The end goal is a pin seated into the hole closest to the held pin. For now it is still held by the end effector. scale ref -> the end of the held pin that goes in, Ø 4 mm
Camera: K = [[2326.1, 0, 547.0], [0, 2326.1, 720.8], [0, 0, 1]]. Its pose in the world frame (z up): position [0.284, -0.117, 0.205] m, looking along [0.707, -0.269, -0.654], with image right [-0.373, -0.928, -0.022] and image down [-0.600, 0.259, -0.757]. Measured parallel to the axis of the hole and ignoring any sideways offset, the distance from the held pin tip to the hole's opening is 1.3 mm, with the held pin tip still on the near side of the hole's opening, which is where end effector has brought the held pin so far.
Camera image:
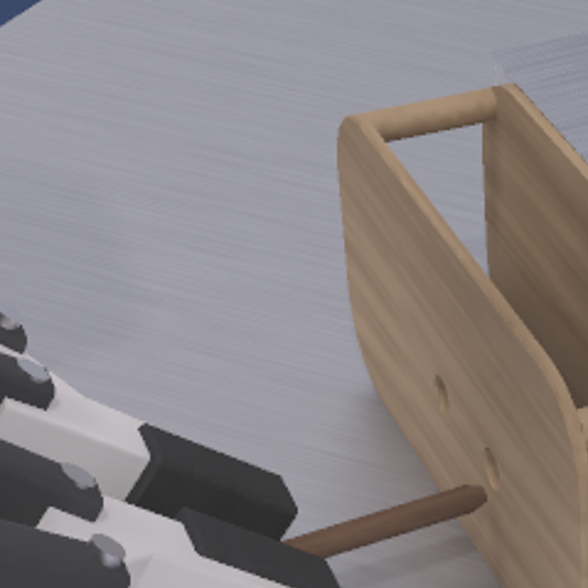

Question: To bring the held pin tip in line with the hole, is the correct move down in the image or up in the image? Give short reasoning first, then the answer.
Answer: Tip at x=483, y=494, hole at x=491, y=469
Gap along the axis ≈ 1.3 mm
Pushed straight in, it lands at x=492, y=491
Its miss has a component of 22.2 px down in the image
Scale that way ≈ 7.2 px/mm
Offset = 22.2 / 7.2 = 3.1 mm
Answer: up
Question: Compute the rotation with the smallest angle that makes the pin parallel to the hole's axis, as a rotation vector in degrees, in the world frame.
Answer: [0, 0, -5]
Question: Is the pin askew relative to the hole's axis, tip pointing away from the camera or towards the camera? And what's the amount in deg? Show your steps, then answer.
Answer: If it were straight, the pin would be seen about 74° from end-on
It's seen about 71° from end-on
Its rear end leans 74 - 71 = 3° towards the camera, so its tip points away from the camera
Answer: away, 3°
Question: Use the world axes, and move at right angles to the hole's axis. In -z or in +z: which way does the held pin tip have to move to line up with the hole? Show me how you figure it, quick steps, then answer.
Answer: Move down in the image ≈ -3.1 mm, along [-0.59, 0.00, -0.80]
Move away from the camera ≈ -2.3 mm, along [0.80, 0.00, -0.59]
z: -3.1 × -0.8 + -2.3 × -0.59 = 3.8 mm
Answer: +z
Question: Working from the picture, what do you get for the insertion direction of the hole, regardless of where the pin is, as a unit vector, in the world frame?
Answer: [0.00, -1.00, 0.00]
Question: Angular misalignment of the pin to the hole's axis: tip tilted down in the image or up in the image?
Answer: up
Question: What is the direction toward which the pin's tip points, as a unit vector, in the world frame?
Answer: [0.08, -1.00, 0.01]
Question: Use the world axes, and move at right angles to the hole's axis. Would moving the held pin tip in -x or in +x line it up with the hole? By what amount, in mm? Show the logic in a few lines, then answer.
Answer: Move down in the image ≈ -3.1 mm, along [-0.59, 0.00, -0.80]
Move away from the camera ≈ -2.3 mm, along [0.80, 0.00, -0.59]
x: -3.1 × -0.59 + -2.3 × 0.8 = 0.0 mm
Answer: 0.0 mm
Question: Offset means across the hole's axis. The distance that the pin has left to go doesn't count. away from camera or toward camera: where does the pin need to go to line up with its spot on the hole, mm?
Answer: toward camera, 2.3 mm
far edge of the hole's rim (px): x=486, y=470
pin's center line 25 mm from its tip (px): x=318, y=545
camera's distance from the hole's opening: 32.6 cm
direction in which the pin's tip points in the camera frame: [0.89, -0.31, 0.32]
